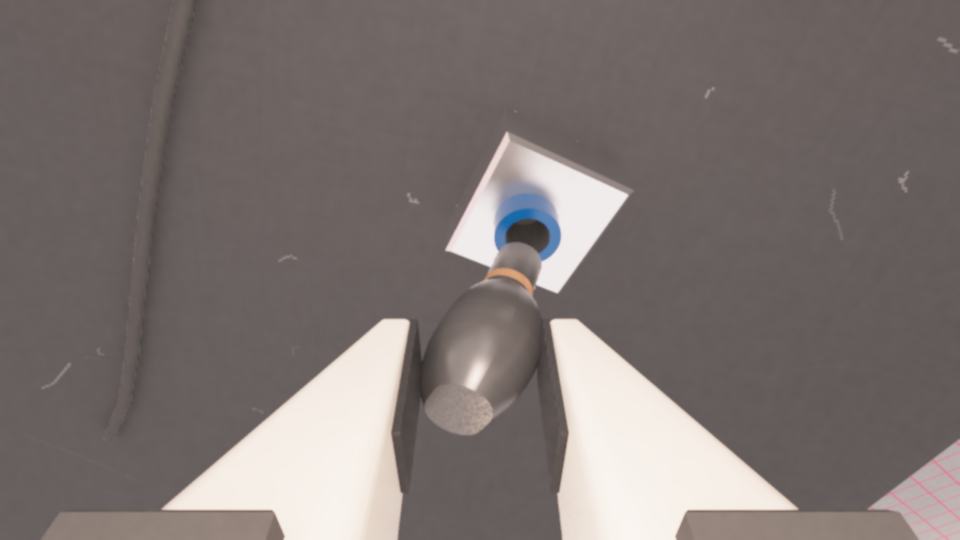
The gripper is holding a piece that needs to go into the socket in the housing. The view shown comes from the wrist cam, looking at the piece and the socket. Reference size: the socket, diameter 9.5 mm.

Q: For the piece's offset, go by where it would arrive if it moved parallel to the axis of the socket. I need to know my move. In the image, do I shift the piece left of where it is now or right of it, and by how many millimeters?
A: Right of it, 2.0 mm

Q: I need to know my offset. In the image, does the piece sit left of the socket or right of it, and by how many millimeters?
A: Left of it, 2.0 mm

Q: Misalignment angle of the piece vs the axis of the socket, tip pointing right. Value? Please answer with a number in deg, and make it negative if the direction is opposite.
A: 16

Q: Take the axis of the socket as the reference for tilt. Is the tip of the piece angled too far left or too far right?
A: Too far right

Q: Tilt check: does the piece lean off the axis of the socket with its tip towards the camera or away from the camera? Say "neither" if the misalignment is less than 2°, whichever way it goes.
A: neither

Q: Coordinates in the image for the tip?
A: x=519, y=260

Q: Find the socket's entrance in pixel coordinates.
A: x=527, y=237

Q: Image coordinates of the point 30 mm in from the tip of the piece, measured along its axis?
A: x=471, y=377

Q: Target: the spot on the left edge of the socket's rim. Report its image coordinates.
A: x=505, y=239

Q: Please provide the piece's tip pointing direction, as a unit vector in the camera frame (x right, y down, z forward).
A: [0.30, -0.60, 0.74]

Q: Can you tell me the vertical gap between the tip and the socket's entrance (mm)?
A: 8.7 mm

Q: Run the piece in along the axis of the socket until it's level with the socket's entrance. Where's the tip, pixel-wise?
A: x=517, y=236

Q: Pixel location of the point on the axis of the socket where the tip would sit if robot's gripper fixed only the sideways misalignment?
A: x=529, y=262
